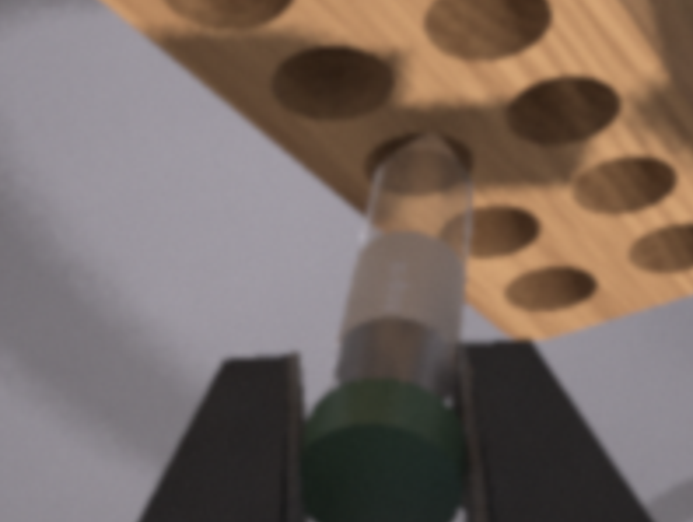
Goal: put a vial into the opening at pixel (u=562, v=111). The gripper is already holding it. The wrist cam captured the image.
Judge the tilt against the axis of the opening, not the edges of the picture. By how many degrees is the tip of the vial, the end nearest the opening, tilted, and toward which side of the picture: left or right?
6° to the right
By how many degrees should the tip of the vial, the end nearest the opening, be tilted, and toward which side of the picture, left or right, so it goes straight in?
6° to the left
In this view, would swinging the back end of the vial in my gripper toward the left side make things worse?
Yes
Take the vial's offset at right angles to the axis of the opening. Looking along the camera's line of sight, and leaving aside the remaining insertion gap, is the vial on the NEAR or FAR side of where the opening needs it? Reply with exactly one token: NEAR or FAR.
FAR
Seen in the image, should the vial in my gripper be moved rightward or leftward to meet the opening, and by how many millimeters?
Rightward, 21 mm
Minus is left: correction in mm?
21 mm
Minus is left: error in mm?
-21 mm
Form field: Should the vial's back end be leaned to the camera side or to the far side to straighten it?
The back end should be leaned 24° to the far side.
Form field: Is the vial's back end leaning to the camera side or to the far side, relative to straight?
The back end leans 24° to the camera side.
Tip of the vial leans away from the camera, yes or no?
Yes
